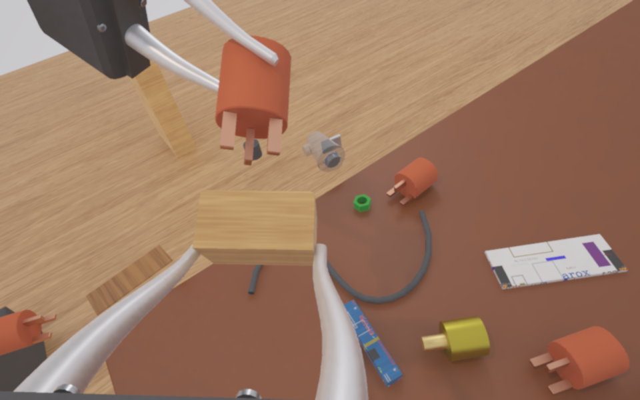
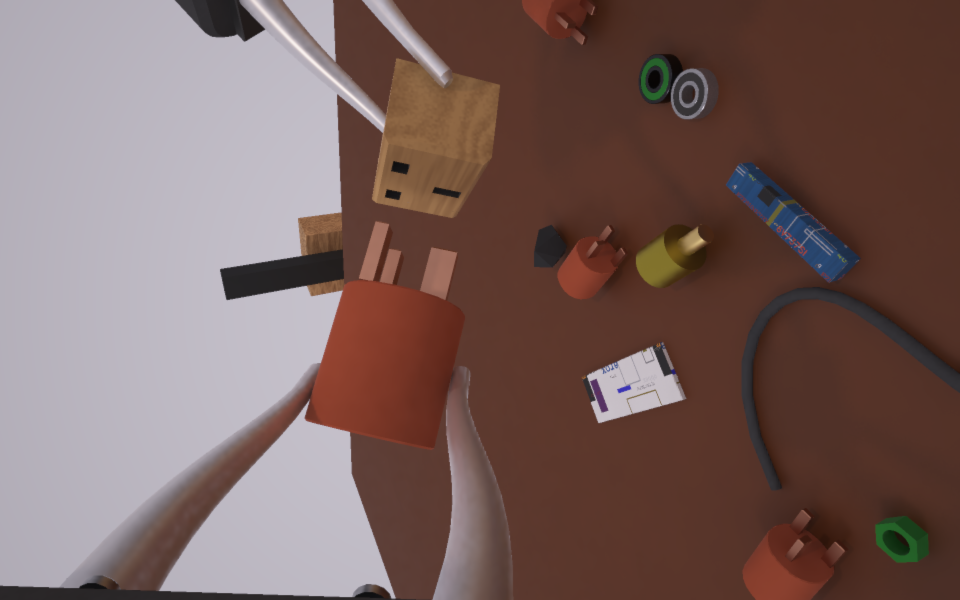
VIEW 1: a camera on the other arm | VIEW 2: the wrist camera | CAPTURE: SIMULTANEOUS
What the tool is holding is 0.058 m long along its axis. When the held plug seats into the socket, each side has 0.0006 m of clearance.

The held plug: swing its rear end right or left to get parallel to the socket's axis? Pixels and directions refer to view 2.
Right
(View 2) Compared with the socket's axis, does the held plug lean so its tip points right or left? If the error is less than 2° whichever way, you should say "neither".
Right
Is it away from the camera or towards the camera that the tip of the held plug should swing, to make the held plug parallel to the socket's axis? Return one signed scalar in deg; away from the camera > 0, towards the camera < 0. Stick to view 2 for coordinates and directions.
0
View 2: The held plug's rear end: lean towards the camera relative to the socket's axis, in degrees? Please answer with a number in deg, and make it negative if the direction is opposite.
0
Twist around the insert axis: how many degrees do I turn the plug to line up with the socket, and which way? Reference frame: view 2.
16°, clockwise
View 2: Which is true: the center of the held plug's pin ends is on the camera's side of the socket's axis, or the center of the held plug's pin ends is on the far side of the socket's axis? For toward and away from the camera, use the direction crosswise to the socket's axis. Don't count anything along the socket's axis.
Camera's side
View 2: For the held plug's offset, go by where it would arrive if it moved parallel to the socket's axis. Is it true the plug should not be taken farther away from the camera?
No
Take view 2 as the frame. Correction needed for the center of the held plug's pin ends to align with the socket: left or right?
Left
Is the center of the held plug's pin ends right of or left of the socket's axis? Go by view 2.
Right
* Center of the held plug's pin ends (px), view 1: x=248, y=158
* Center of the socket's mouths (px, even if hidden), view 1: x=267, y=202
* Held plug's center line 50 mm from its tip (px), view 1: x=256, y=70
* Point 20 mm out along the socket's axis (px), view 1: x=270, y=164
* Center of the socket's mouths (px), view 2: x=424, y=188
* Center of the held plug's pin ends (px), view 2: x=421, y=245
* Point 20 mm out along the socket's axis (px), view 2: x=416, y=244
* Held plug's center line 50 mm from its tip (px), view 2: x=377, y=408
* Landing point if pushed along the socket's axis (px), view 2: x=431, y=174
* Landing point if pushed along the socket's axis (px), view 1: x=244, y=202
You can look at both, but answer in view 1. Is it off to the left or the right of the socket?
left
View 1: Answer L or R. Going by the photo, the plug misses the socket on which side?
L
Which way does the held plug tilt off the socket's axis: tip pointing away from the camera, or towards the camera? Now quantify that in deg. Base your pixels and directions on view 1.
Away, 7°
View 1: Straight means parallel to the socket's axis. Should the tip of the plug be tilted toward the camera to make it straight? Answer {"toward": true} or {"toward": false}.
{"toward": true}
